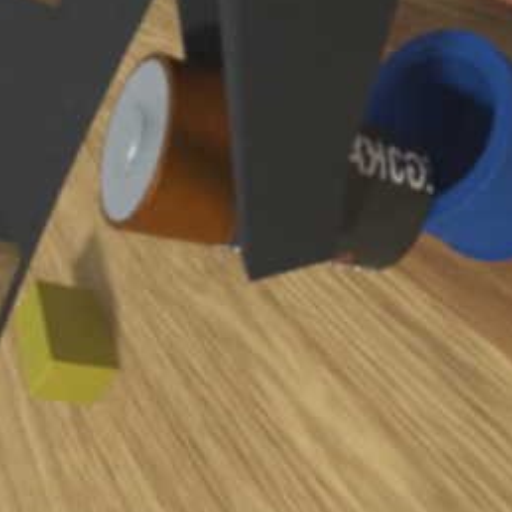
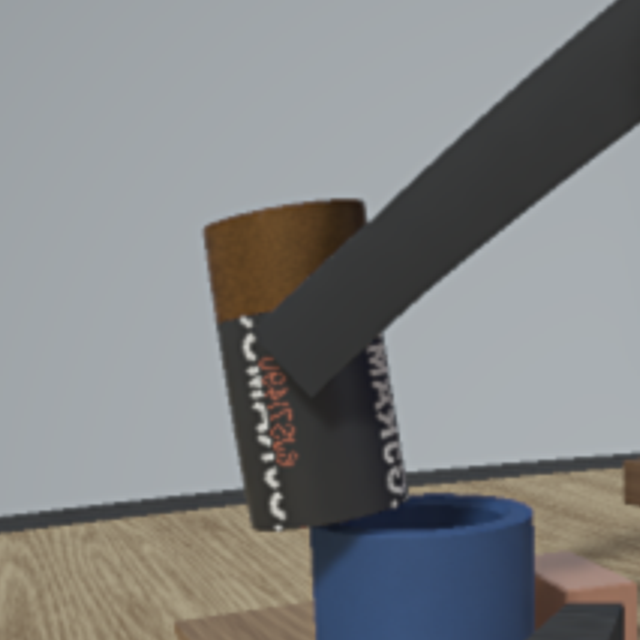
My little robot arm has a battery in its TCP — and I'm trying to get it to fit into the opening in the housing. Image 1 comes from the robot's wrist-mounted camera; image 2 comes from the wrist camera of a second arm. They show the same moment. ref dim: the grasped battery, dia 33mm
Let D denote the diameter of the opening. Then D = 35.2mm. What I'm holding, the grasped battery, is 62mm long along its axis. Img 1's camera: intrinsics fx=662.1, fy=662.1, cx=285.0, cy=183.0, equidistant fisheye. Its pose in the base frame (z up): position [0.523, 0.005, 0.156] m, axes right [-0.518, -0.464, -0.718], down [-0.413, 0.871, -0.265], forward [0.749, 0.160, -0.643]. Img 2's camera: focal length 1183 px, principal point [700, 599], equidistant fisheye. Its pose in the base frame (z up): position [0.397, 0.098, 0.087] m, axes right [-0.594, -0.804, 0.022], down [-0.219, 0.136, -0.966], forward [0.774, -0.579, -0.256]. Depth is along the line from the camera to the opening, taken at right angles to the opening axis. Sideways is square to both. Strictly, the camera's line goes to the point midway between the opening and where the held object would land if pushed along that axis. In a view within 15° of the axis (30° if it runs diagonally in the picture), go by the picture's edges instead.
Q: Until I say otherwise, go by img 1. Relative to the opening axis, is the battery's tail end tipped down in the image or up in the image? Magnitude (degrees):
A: 6° down
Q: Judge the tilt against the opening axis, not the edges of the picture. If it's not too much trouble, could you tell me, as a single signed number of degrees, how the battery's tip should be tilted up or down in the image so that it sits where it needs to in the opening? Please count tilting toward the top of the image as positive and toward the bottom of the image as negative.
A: -6°
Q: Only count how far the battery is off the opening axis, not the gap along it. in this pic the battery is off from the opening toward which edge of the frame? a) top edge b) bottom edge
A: b
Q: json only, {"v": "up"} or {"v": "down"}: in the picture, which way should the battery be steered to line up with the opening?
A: {"v": "up"}
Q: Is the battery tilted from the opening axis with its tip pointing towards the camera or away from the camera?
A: Towards
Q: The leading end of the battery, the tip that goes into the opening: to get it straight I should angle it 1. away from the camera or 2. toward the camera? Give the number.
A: 1
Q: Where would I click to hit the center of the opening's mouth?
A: [424, 121]
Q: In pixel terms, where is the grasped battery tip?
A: [379, 200]
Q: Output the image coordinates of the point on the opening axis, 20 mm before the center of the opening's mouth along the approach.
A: [369, 90]
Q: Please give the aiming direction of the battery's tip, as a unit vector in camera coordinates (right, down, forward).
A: [0.81, 0.19, 0.56]
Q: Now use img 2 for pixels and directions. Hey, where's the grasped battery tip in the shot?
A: [330, 513]
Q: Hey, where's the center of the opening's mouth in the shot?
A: [421, 512]
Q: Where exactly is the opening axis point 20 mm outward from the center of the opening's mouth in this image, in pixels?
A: [419, 417]
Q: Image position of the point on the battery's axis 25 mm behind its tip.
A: [309, 391]
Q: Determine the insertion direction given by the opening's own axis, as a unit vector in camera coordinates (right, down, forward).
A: [-0.02, 0.97, 0.26]
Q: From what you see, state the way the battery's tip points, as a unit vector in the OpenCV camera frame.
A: [0.12, 0.96, 0.26]
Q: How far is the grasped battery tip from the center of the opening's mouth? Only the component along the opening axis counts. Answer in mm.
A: 2 mm
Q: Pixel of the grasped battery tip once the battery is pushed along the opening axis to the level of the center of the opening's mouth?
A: [331, 524]
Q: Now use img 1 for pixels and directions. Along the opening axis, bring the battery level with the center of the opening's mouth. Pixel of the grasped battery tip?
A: [385, 203]
